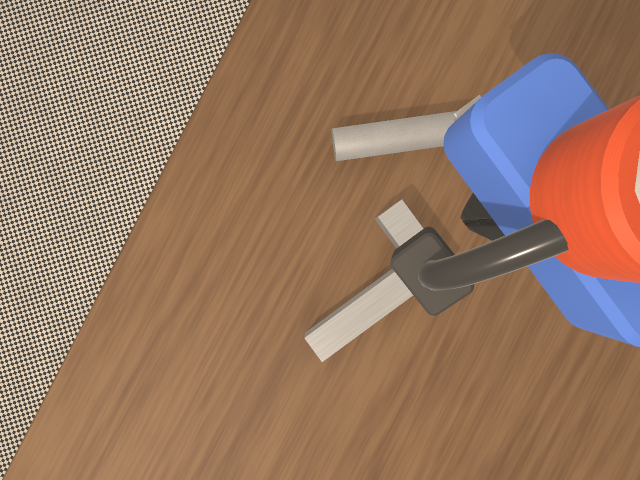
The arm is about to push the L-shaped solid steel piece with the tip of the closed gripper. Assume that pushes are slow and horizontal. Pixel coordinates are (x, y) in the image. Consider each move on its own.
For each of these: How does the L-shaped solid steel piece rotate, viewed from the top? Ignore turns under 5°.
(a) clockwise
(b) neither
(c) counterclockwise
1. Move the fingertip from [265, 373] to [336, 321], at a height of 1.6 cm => b
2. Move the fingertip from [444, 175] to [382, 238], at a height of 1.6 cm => c
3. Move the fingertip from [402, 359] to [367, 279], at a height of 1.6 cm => a
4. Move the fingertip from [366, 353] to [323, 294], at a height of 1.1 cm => a
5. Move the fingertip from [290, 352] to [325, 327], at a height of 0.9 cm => b
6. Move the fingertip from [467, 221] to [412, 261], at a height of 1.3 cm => b
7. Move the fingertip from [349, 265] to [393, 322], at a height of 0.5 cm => c
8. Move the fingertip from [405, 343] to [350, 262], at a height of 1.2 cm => a
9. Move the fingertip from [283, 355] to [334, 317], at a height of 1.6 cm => b
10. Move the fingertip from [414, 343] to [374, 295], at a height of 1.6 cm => a
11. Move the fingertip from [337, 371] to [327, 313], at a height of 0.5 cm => a
